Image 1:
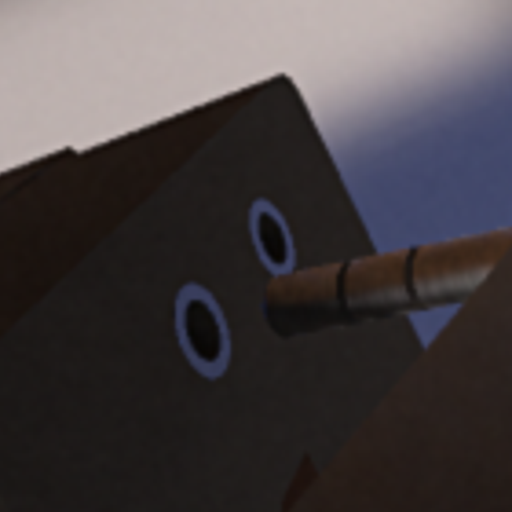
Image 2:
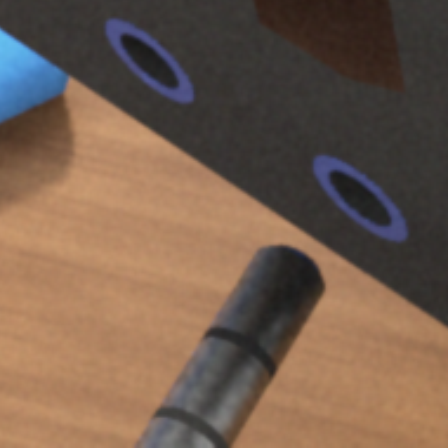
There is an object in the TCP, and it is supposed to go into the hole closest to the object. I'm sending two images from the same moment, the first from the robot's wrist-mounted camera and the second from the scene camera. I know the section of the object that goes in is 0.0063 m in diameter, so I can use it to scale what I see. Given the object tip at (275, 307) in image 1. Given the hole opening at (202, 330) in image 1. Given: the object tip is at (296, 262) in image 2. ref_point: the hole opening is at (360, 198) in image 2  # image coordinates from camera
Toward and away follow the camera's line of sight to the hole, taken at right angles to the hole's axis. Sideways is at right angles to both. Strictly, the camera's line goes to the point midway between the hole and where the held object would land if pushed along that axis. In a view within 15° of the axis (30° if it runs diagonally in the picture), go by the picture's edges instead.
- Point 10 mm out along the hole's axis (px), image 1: (293, 295)
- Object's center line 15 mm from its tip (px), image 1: (406, 281)
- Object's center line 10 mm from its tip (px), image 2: (234, 363)
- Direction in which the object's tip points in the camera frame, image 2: [0.41, -0.66, 0.63]
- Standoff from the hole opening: 7.7 mm
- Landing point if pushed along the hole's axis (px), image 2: (356, 192)
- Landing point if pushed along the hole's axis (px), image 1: (206, 334)
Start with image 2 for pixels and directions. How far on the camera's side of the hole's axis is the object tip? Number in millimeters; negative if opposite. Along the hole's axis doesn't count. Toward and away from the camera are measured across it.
0.4
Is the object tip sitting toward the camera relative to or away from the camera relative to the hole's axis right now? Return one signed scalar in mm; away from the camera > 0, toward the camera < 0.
-0.4
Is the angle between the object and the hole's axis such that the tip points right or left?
Left
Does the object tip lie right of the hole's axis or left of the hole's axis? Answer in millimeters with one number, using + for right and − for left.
-0.5
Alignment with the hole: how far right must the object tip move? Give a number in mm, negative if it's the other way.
0.5
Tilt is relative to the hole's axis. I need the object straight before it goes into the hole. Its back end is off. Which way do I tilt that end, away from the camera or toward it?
Away from the camera.
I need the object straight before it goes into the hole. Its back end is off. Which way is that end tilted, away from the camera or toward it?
Toward the camera.
